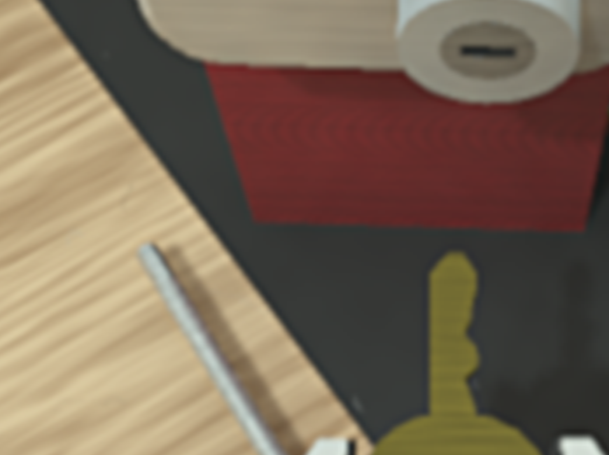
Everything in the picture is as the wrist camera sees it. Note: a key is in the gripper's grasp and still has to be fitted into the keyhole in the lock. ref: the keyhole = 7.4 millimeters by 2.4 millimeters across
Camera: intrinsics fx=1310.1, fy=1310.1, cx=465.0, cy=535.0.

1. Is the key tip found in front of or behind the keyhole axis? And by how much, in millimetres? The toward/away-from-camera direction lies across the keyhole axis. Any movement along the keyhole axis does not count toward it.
Behind, 18 mm
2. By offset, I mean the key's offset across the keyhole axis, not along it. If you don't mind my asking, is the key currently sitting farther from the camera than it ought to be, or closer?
farther
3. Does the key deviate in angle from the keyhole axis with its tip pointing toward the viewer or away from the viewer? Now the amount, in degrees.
Toward, 1°
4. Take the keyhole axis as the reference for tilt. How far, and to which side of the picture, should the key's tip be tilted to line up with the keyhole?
2° to the right
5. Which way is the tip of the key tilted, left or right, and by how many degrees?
Left, 2 degrees
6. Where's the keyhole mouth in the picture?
(487, 51)
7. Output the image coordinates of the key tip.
(455, 256)
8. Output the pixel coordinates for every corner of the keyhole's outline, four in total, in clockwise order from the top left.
(459, 45), (516, 46), (515, 57), (459, 56)
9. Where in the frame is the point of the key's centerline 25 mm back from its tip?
(454, 425)
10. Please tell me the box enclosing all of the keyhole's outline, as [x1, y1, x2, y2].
[459, 45, 516, 57]
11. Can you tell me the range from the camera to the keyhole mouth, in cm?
18.5 cm
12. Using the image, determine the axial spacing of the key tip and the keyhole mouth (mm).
21 mm
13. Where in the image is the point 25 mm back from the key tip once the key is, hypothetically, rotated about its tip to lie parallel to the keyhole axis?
(449, 424)
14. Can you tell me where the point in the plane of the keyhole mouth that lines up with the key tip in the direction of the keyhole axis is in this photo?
(459, 125)
